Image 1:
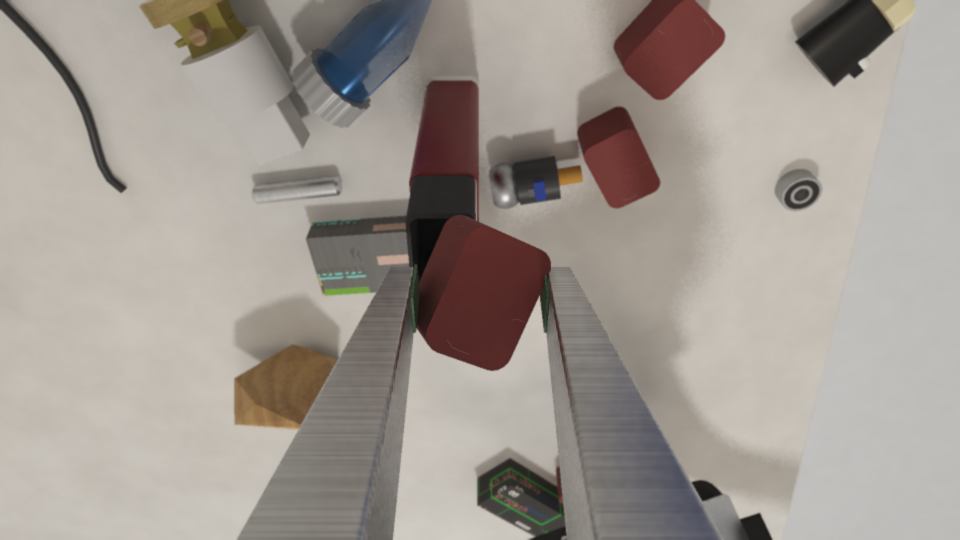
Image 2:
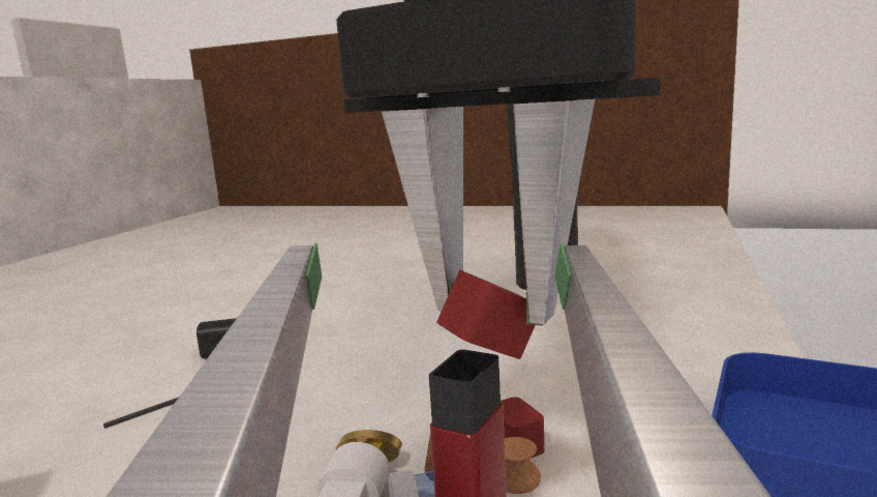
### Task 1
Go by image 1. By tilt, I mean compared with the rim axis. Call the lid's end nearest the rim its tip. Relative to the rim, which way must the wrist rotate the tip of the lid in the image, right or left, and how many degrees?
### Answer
Right, 15 degrees
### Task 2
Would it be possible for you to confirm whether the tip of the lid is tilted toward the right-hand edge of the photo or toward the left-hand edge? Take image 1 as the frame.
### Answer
It is tilted toward the left-hand edge.
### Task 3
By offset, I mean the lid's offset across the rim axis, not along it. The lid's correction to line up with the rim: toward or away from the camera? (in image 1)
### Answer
Away
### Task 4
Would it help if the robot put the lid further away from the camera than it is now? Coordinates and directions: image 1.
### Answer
Yes
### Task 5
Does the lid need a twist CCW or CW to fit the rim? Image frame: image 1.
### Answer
It needs a 29° twist CCW.
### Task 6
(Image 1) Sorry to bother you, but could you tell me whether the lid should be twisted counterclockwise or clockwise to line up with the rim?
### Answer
Counterclockwise
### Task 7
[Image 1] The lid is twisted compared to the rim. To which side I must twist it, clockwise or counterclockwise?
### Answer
Counterclockwise
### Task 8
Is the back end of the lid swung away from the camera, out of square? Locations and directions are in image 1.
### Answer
No
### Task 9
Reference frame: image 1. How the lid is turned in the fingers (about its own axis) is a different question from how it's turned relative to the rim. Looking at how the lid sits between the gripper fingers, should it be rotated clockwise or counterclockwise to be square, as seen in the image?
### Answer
Counterclockwise
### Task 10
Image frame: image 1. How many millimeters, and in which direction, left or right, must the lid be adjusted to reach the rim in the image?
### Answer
7.5 mm, left
